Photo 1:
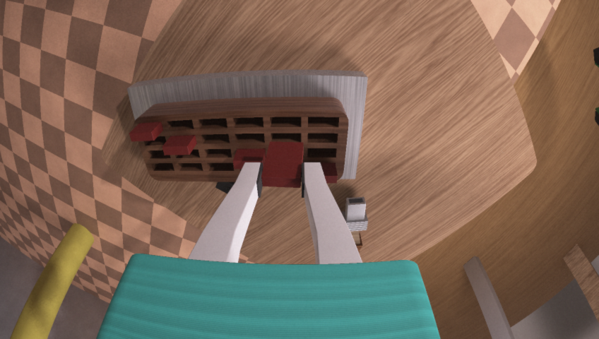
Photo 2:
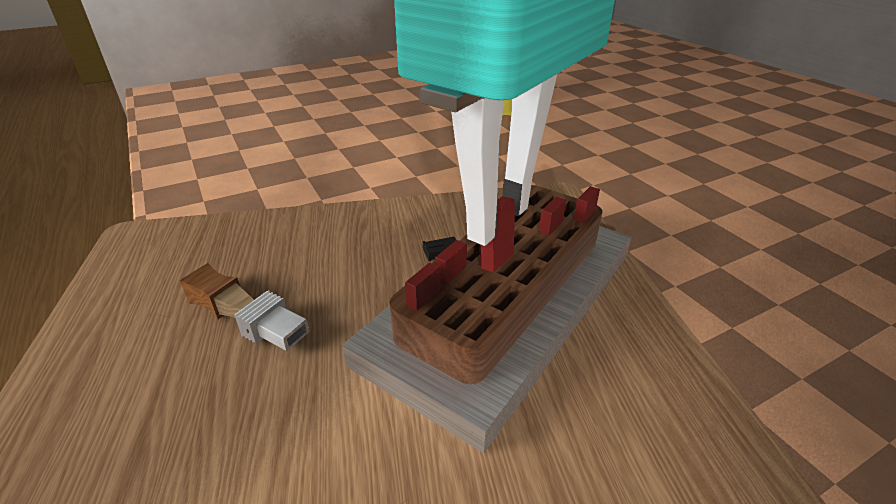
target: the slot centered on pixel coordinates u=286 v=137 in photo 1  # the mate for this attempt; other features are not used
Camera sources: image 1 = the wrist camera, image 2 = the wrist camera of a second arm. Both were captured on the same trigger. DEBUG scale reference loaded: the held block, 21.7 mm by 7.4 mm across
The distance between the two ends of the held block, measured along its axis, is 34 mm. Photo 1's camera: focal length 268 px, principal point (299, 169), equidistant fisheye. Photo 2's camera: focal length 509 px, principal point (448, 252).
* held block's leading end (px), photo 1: (286, 146)
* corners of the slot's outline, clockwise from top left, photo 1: (270, 133), (301, 133), (301, 142), (271, 142)
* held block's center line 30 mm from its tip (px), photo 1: (281, 177)
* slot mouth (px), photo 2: (487, 289)
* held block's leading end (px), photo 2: (498, 261)
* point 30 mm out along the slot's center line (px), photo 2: (490, 247)
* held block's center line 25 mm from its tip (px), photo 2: (497, 220)
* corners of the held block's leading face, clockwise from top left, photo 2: (481, 269), (502, 251), (514, 254), (493, 272)
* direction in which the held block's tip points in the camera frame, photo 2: [0.06, 0.86, 0.50]
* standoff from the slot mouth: 24 mm
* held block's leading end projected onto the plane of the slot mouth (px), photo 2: (495, 295)
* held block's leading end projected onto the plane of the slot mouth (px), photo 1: (288, 129)
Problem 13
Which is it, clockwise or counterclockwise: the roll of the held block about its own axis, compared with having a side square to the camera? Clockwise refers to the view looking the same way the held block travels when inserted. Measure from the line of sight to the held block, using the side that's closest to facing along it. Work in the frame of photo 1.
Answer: counterclockwise
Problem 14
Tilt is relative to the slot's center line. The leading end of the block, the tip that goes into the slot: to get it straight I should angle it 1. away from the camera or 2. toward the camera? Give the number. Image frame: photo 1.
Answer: 1
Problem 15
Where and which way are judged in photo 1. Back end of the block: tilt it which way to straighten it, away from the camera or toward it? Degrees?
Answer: Toward the camera, 7°
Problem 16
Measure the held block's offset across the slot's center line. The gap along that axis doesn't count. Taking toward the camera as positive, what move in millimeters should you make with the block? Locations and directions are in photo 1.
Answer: -7 mm
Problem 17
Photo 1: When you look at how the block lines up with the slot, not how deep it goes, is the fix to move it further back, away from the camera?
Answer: Yes
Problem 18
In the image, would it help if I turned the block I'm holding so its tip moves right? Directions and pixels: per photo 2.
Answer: No
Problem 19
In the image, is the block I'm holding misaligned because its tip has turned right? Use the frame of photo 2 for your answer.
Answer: Yes
